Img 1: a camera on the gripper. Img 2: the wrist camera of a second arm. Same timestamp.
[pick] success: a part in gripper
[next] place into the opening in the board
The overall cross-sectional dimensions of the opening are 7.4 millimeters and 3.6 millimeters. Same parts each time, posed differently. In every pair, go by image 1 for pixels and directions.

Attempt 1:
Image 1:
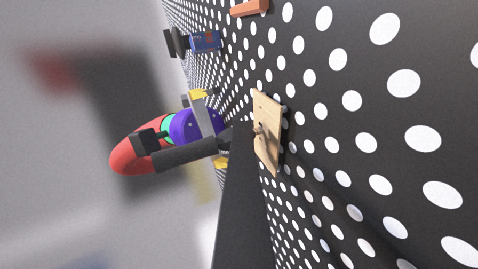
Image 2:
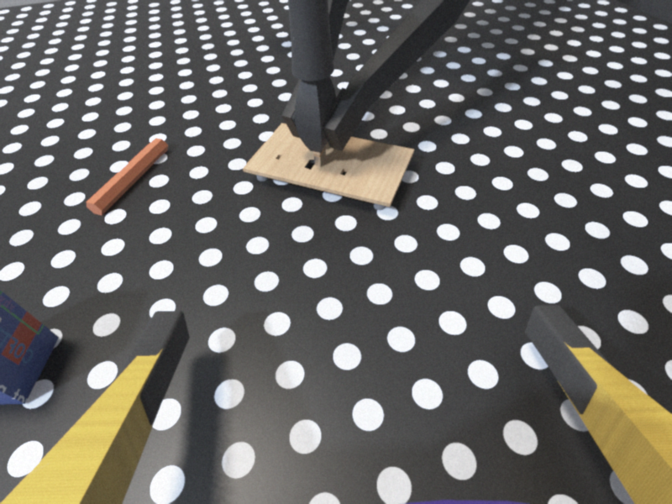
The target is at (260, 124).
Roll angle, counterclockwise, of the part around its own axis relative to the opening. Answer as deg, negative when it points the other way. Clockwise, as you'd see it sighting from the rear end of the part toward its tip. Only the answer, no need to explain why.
2
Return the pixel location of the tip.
(261, 129)
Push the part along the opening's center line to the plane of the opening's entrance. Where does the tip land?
(262, 129)
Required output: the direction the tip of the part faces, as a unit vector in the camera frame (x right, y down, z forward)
[0.90, -0.28, 0.32]
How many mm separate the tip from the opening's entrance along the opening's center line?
0.1 mm

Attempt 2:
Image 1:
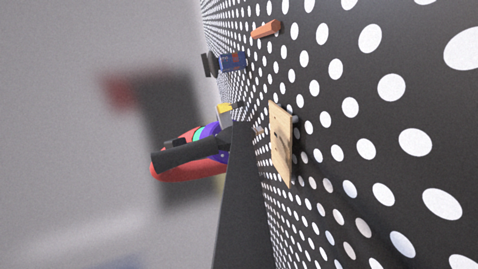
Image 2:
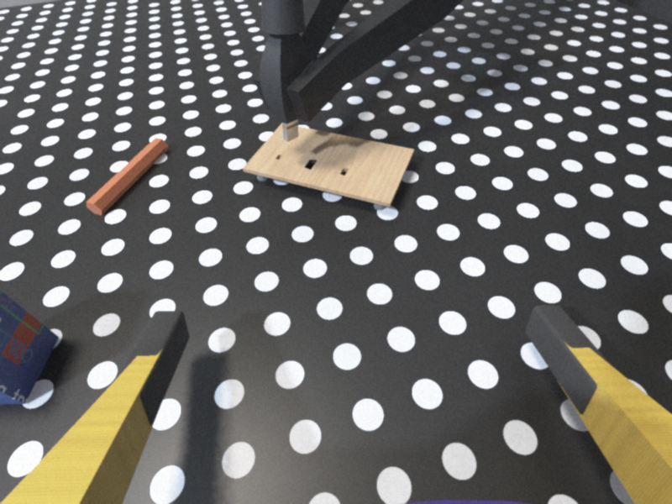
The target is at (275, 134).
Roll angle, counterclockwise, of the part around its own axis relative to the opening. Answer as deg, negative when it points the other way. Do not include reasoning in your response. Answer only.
-15
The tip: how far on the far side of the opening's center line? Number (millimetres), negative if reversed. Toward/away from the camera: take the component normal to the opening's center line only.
-3.7
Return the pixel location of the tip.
(261, 129)
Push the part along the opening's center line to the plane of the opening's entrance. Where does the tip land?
(275, 126)
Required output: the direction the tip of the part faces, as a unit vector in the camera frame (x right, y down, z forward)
[0.90, -0.29, 0.32]
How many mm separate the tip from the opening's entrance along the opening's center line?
11.8 mm

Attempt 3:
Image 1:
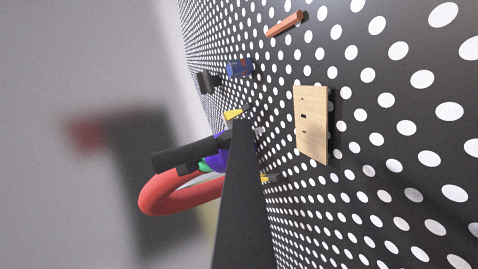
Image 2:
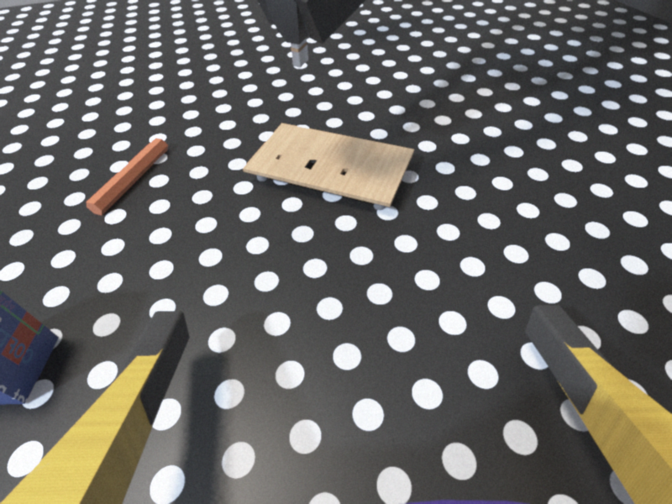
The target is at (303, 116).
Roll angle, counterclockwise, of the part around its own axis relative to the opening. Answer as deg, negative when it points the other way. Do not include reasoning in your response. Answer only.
0
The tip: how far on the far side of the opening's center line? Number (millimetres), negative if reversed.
0.0
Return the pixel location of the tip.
(261, 129)
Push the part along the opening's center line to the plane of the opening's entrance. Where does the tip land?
(303, 116)
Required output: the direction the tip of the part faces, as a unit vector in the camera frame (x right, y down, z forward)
[0.90, -0.29, 0.32]
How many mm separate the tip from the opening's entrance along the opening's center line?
43.7 mm
